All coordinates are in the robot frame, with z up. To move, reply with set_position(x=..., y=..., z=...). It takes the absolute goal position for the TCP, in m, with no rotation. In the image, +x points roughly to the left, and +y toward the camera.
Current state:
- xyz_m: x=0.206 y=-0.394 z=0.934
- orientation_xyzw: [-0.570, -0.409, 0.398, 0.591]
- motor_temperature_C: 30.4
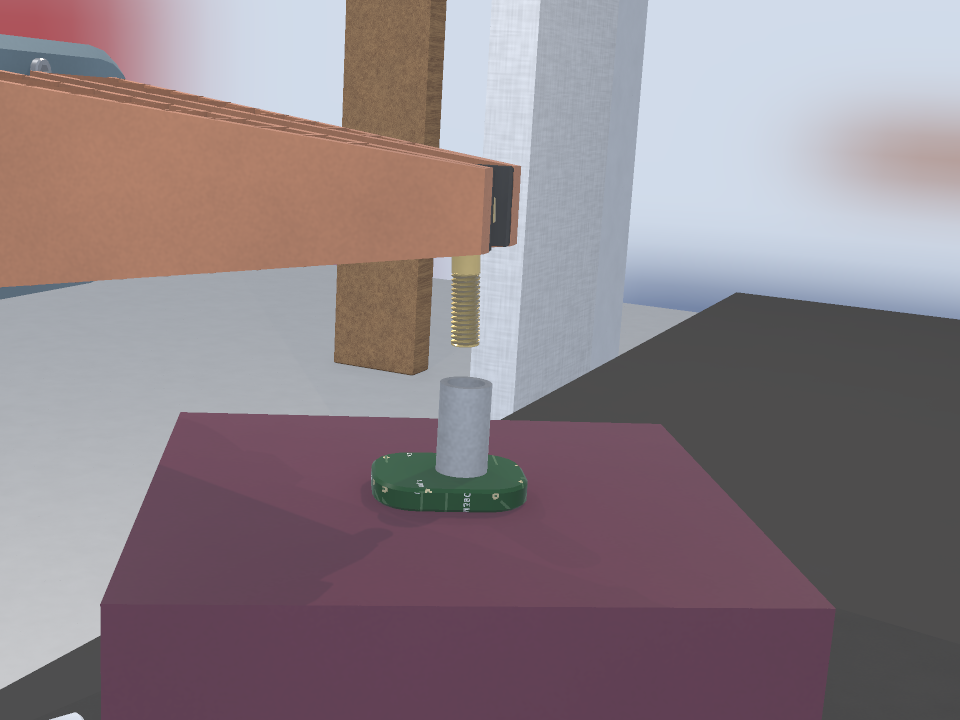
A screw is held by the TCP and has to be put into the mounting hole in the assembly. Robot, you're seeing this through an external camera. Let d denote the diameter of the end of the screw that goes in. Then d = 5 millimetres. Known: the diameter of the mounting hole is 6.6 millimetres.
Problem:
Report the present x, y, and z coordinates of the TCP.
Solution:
x=0.206 y=-0.394 z=0.934

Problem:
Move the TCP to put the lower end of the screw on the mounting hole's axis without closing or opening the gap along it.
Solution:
set_position(x=0.205, y=-0.396, z=0.934)
